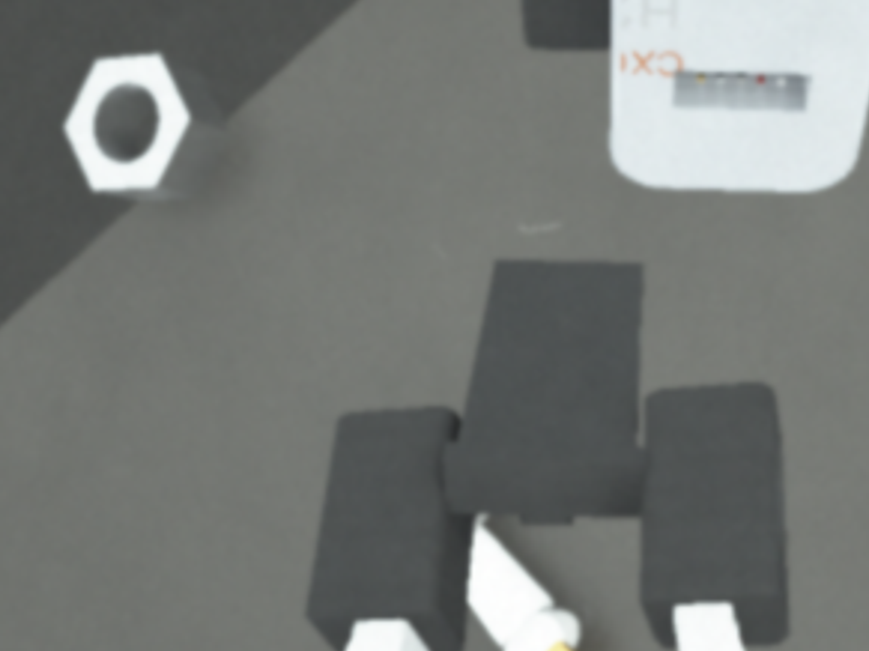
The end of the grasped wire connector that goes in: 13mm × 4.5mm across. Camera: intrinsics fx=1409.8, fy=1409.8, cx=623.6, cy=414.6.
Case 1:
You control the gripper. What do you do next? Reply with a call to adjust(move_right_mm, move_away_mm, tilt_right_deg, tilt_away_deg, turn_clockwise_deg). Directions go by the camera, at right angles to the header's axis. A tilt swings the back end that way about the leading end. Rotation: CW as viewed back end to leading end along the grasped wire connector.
adjust(15.7, 1.5, 0, 21, 1)

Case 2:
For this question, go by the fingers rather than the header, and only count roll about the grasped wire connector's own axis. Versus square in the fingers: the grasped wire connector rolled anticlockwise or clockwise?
Clockwise

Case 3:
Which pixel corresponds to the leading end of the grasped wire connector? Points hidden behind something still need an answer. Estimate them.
[569, 281]

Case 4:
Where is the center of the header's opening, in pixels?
[741, 91]

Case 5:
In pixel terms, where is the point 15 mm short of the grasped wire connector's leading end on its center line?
[558, 376]

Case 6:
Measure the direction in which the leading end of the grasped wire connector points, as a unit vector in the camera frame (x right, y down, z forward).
[0.03, -0.58, 0.81]

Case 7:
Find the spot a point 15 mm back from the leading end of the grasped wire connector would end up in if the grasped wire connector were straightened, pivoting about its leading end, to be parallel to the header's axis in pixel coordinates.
[560, 424]

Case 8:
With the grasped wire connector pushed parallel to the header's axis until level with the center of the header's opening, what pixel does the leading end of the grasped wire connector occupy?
[582, 78]

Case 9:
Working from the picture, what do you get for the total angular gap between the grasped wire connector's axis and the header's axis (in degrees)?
21
